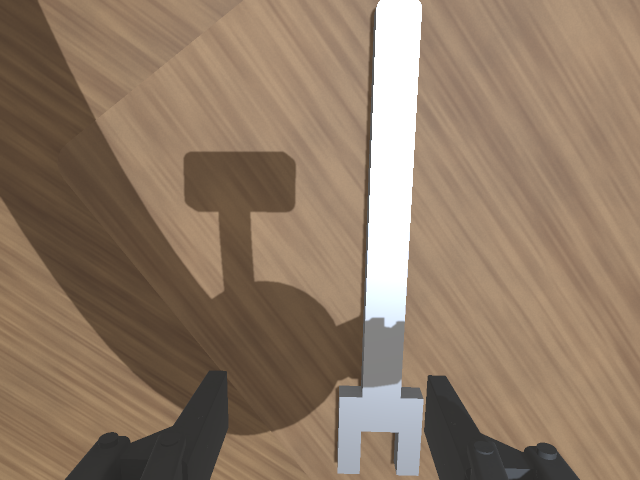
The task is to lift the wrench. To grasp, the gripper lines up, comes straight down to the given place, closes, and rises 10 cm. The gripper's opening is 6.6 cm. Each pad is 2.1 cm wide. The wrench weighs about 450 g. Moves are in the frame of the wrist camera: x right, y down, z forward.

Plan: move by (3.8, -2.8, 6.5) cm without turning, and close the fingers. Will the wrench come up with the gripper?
No.

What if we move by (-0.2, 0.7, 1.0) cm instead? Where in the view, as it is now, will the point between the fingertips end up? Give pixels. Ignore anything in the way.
(319, 413)

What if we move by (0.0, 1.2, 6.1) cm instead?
(324, 382)
